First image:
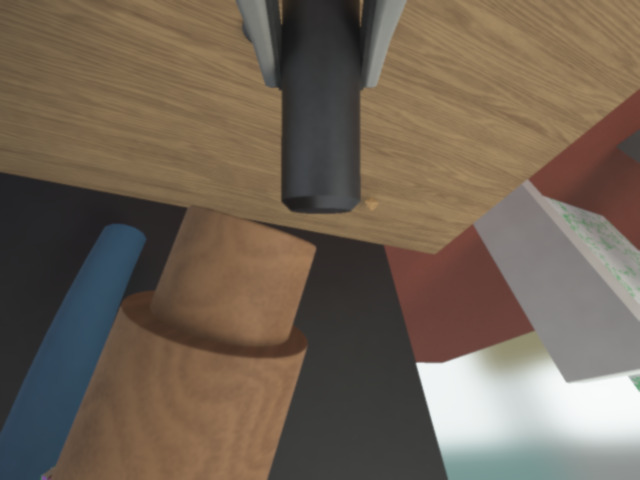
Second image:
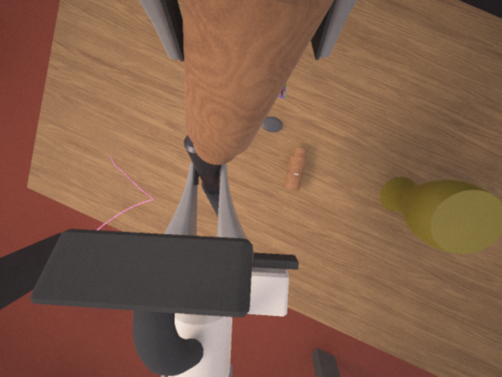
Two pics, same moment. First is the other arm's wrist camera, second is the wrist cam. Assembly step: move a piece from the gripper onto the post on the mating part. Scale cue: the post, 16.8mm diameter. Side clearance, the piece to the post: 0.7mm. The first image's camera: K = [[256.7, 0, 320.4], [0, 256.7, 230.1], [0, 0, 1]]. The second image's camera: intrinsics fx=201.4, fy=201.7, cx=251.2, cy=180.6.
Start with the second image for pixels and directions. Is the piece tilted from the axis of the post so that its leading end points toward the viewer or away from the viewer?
away

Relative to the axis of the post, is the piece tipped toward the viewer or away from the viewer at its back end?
toward

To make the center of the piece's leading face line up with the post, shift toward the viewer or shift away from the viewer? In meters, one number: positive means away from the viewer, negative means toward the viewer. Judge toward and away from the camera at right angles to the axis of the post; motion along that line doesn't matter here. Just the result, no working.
0.010

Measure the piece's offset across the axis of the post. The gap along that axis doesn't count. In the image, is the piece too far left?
No

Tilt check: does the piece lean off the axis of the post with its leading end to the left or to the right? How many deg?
left, 13 degrees

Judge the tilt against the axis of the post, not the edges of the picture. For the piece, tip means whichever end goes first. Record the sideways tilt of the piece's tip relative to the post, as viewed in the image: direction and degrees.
Left, 13°
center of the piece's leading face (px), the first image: (256,228)
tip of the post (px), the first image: (320,211)
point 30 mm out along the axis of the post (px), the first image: (320,354)
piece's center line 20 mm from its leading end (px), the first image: (219,333)
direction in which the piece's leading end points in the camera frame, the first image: [0.30, -0.95, 0.13]
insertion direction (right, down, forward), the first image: [0.00, -1.00, 0.03]
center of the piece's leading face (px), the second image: (216,144)
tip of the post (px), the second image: (197,138)
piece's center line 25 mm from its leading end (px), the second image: (224,115)
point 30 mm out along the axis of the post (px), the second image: (180,94)
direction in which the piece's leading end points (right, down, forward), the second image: [-0.28, 0.32, 0.90]
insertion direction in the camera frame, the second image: [0.00, 0.45, 0.89]
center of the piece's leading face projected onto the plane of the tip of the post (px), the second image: (217,148)
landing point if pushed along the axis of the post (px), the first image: (256,208)

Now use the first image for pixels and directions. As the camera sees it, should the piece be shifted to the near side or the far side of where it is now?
the far side

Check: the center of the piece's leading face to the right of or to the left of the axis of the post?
left
